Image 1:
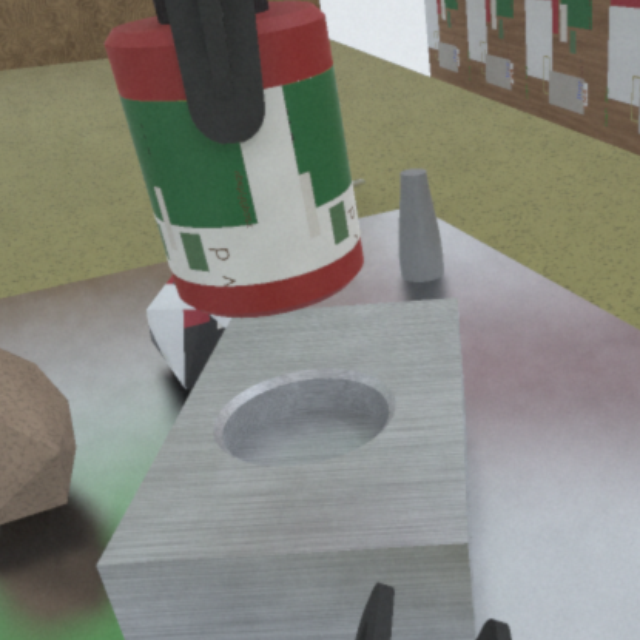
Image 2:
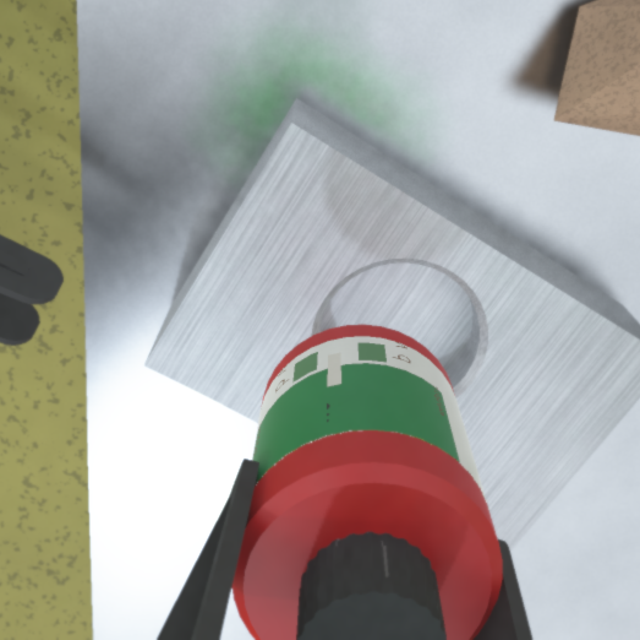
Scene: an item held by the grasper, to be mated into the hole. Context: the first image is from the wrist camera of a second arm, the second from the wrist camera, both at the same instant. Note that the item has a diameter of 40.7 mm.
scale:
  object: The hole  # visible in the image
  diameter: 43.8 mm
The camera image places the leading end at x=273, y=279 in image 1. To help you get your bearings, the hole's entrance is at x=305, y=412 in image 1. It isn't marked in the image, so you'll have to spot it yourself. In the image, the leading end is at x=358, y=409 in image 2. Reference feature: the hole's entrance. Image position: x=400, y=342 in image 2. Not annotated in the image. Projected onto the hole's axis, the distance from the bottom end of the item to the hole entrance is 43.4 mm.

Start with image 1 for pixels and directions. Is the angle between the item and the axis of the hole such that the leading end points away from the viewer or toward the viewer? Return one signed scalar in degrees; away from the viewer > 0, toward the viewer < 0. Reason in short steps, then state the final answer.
If it were straight, the item would be seen about 69° from end-on
It's seen about 68° from end-on
Its back end leans 69 - 68 = 1° toward the viewer, so its leading end points away from the viewer
=> +1
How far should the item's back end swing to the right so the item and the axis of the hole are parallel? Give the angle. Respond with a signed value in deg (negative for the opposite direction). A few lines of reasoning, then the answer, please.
Leading end at x=273, y=279
30 mm back along its center line: x=243, y=143
If it were straight, that would be at x=247, y=142
The difference has a component of 4.1 px to the left
At about 5.05 px/mm, that's 4.1 / 5.05 = 0.8 mm
Its back end leans asin(0.8 / 30) = 2° that way, so its leading end points to the right
=> +2
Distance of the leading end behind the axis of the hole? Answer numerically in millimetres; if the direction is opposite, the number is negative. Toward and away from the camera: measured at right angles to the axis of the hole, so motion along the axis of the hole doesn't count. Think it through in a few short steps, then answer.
Image 1: leading end at x=273, y=279, hole at x=305, y=412
Image 2: leading end at x=358, y=409, hole at x=400, y=342
Let g be the gap along the axis, d the offset away from image 1's camera, and s the offset to the right in image 1
s ≈ -1.5 mm
In image 1 it looks 30.2 mm out along the axis: 0.86 g + 0.51 d = 30.2
In image 2 it looks -11.5 mm across the axis (right is positive): 0.87 d - 0.5 s = -11.5
Solving: g = 43.5 mm, d = -14.1 mm
=> -14.1
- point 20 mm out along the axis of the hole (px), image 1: x=292, y=345
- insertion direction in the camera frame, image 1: [0.07, 0.87, 0.49]
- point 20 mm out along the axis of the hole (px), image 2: x=407, y=378
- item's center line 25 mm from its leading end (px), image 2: x=362, y=476
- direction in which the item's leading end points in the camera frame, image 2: [-0.05, -0.33, 0.94]
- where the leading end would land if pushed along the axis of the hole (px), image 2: x=352, y=323
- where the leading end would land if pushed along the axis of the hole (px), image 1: x=305, y=442
